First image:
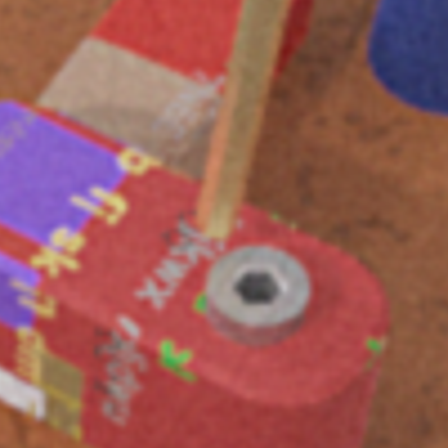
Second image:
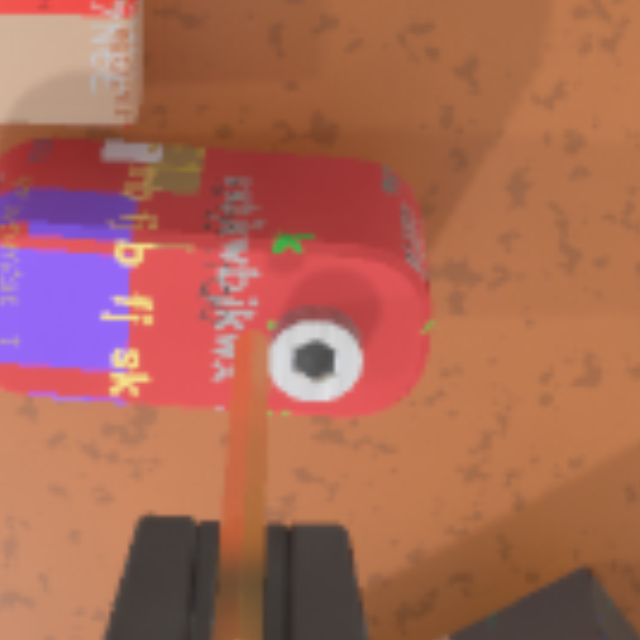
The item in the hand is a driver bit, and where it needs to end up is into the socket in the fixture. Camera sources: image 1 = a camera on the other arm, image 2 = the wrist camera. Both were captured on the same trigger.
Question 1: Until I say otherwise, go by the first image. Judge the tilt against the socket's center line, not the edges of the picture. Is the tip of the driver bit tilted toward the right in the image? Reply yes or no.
no
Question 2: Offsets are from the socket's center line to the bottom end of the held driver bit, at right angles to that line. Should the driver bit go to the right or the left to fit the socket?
It should go to the right.
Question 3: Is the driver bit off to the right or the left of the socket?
It's off to the left.
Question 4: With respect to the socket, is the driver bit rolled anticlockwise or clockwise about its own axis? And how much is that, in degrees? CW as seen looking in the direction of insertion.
Can't tell exactly from this view: probably between 20 deg clockwise and 13 deg anticlockwise. A closer look or another angle would help.
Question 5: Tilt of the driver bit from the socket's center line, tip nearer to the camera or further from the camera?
Nearer
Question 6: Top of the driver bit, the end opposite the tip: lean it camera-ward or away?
Camera-ward
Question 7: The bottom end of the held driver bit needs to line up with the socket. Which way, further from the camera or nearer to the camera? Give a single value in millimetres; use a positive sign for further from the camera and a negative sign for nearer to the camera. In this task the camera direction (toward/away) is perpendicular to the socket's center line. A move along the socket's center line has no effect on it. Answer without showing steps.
-5.9
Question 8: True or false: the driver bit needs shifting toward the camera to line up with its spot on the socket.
True
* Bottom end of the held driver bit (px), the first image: (214, 227)
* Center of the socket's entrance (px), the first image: (258, 285)
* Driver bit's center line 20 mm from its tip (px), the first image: (245, 92)
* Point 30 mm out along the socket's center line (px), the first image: (287, 106)
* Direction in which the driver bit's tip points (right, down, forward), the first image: [-0.03, 0.65, 0.76]
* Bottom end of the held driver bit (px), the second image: (252, 345)
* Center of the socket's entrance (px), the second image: (315, 361)
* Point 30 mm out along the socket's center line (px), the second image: (316, 504)
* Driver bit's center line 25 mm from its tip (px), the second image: (248, 429)
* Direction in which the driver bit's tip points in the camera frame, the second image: [-0.04, -0.23, 0.97]
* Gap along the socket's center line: 2.1 mm
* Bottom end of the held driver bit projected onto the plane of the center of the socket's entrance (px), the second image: (252, 337)
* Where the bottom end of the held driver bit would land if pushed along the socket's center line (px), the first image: (213, 239)
